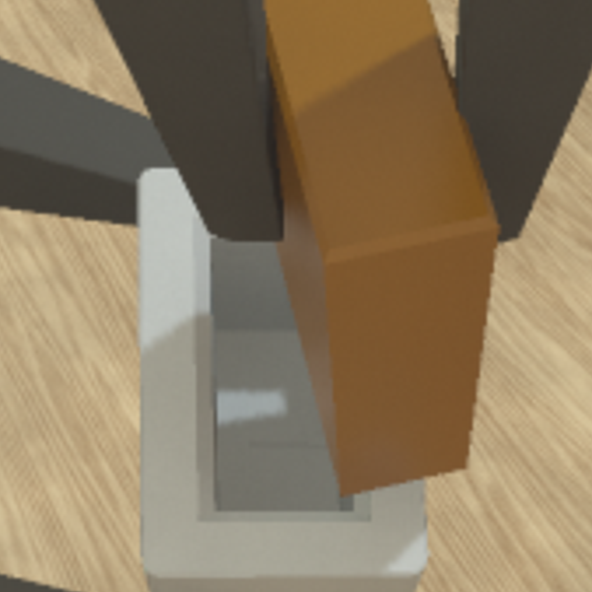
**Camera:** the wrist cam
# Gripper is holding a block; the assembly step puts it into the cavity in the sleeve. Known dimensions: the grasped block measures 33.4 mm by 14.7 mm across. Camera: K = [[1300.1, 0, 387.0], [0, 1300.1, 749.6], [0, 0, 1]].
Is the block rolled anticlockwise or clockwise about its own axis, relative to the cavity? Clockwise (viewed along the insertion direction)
anticlockwise

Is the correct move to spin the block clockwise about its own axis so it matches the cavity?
yes

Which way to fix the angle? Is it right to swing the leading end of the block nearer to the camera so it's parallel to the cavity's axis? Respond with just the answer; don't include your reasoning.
no

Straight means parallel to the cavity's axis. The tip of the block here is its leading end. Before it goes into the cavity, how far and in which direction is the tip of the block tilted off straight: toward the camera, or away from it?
3° toward the camera

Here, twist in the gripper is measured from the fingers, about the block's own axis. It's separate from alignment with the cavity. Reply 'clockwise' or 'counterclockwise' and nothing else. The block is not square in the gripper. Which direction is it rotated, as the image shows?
counterclockwise

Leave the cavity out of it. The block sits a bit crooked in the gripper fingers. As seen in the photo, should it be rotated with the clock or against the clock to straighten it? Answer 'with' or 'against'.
with

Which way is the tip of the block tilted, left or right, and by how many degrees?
Right, 6 degrees
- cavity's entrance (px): (281, 365)
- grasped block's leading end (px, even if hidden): (369, 358)
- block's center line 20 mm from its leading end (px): (366, 252)
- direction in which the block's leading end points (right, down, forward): [0.00, 0.25, 0.97]
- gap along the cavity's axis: 3 mm
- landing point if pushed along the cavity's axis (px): (367, 370)
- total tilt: 7 degrees
